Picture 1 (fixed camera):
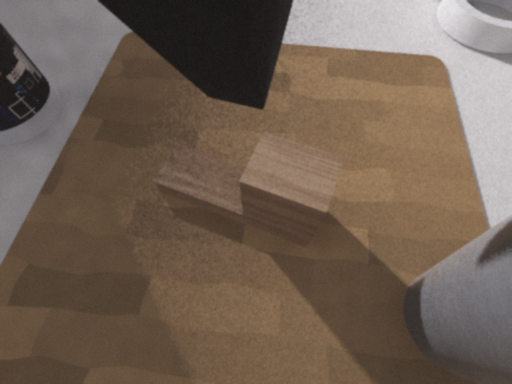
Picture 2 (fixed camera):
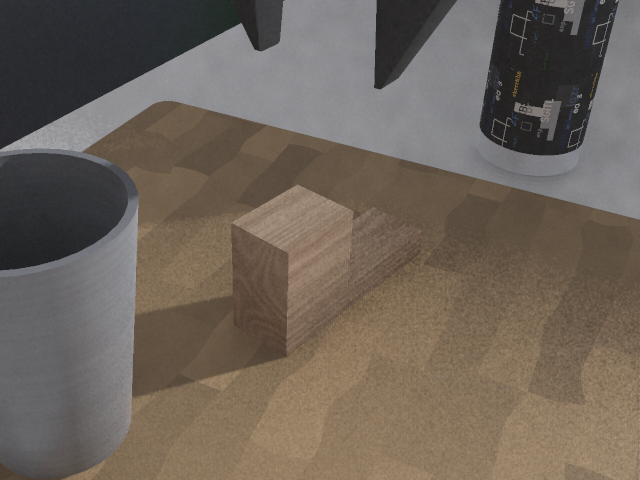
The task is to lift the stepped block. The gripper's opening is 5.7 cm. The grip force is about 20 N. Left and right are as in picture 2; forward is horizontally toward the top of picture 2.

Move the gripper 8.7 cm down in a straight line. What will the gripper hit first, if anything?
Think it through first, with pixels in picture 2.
Path of the gripper's tip: (324, 64) to (316, 236)
Height above the table: 12.7 cm to 4.1 cm
Nothing is in the way.
Answer: Nothing
